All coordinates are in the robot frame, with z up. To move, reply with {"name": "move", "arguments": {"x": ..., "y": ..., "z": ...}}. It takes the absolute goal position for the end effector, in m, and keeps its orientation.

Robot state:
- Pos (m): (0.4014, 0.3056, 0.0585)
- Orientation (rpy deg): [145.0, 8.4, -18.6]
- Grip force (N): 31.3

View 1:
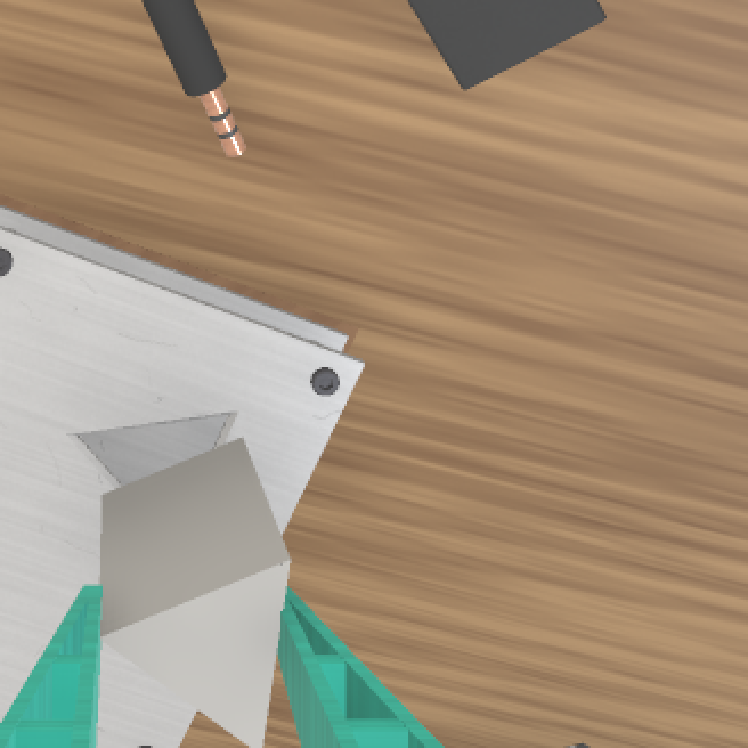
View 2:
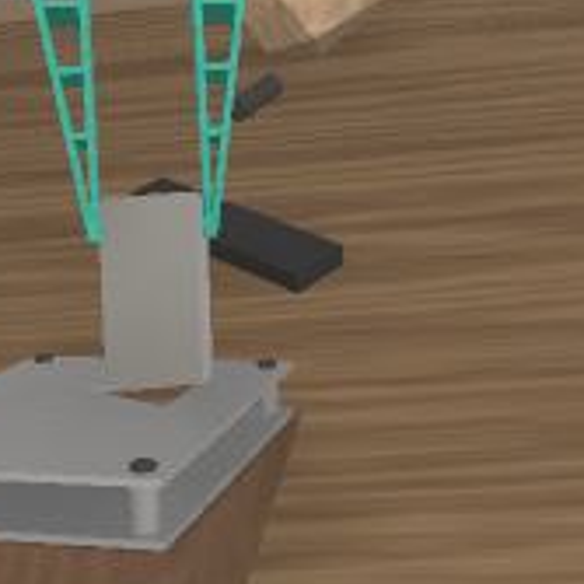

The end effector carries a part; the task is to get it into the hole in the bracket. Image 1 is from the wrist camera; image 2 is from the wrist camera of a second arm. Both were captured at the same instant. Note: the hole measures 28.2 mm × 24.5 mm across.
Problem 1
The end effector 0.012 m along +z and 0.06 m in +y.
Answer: {"name": "move", "arguments": {"x": 0.4014, "y": 0.3656, "z": 0.0705}}
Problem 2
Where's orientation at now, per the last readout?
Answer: [145.0, 8.4, -18.6]
